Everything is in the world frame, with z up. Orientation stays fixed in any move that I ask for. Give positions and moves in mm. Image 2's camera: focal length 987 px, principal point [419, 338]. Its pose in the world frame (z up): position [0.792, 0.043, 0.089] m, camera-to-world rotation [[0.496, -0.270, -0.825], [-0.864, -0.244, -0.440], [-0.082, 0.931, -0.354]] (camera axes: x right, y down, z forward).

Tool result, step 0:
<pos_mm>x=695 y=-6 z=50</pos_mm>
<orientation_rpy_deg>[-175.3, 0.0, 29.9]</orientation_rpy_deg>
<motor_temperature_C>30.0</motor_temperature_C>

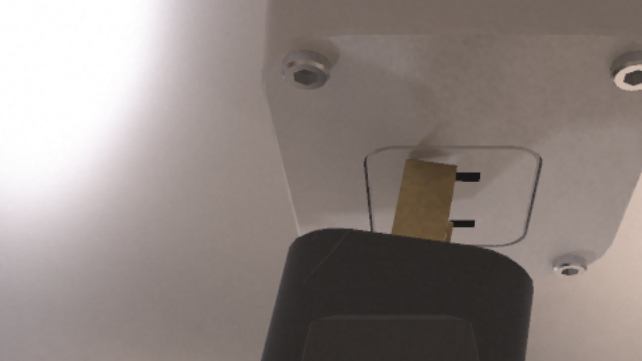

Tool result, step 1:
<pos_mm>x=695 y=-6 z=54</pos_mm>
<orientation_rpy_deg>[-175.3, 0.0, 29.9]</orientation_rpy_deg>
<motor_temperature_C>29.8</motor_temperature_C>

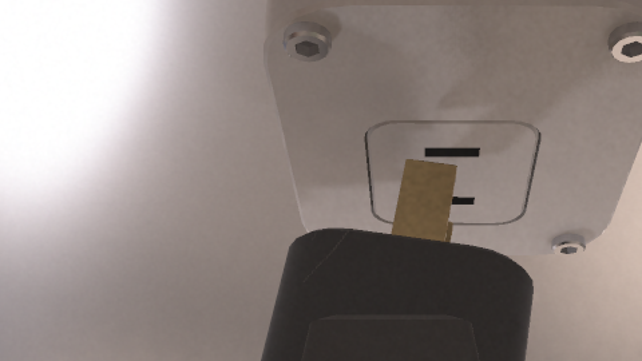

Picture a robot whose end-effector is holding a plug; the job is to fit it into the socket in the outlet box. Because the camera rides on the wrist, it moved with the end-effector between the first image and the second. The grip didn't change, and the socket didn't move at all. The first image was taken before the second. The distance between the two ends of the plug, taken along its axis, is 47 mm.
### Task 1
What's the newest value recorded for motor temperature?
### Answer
29.8 C

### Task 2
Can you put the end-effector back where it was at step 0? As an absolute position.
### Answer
x=695 y=-6 z=50
